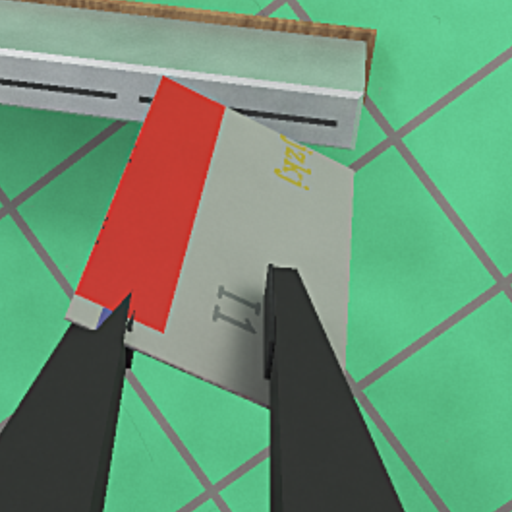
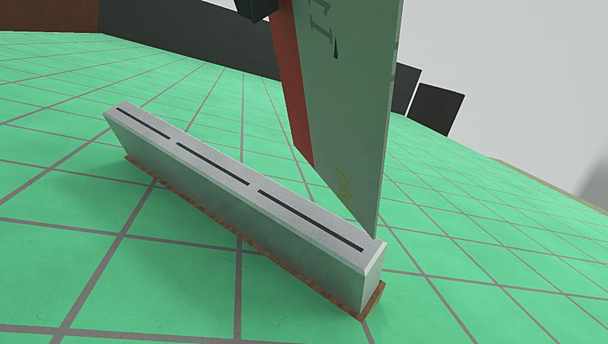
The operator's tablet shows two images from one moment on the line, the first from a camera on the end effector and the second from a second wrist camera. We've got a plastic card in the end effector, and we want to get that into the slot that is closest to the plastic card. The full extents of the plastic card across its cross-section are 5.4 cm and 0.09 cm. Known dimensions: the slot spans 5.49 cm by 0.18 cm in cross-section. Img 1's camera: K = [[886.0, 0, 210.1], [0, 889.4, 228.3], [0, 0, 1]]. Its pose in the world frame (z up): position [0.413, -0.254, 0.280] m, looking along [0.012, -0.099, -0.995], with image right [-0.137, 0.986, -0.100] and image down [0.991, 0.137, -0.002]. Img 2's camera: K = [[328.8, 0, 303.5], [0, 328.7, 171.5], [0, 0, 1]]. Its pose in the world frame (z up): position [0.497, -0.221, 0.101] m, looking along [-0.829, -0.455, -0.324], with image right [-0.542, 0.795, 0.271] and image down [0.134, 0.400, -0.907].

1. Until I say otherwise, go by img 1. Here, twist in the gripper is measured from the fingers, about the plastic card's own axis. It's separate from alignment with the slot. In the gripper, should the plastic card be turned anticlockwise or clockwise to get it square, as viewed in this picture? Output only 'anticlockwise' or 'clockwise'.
anticlockwise

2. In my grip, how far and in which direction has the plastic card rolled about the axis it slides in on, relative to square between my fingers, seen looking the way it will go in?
22° clockwise

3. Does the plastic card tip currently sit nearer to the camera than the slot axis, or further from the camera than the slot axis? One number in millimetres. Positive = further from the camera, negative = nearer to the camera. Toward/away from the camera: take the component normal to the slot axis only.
-7.7

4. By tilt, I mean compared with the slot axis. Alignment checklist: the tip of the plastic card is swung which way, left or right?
left

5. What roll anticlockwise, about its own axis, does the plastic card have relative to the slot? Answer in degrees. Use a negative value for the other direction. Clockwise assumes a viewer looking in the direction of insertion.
-23

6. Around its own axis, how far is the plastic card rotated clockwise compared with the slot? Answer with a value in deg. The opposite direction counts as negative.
23

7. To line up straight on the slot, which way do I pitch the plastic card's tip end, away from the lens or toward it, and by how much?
Away from the lens, 5°
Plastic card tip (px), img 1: (259, 124)
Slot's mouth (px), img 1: (236, 111)
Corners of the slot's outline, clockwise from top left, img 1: (140, 96), (335, 120), (334, 126), (140, 102)
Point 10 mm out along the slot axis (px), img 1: (231, 127)
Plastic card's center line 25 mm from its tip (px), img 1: (247, 181)
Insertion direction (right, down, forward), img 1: [0.16, -0.54, 0.83]
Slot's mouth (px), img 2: (305, 217)
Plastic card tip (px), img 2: (329, 186)
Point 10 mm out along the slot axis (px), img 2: (304, 203)
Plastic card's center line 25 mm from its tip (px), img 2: (325, 140)
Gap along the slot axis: 19.3 mm
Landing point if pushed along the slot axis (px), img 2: (329, 216)
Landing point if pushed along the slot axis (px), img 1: (267, 93)

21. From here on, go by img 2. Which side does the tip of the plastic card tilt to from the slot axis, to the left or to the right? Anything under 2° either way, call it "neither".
Right
